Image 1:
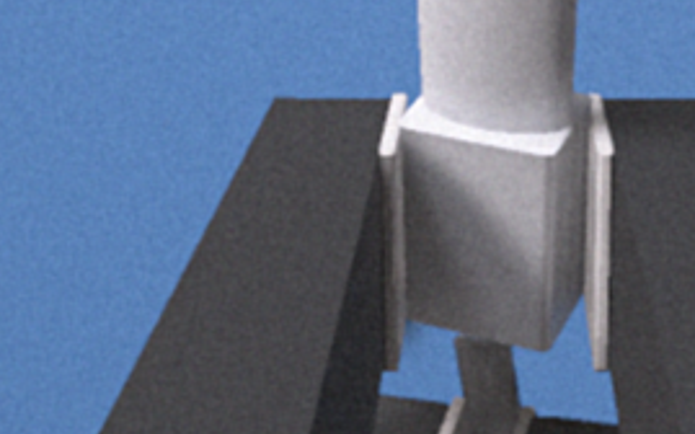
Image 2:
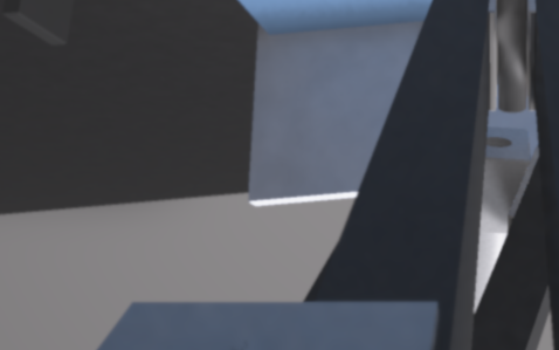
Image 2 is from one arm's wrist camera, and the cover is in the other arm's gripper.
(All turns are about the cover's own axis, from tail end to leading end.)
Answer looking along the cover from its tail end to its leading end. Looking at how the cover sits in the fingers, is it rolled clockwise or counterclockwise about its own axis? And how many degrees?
21° clockwise
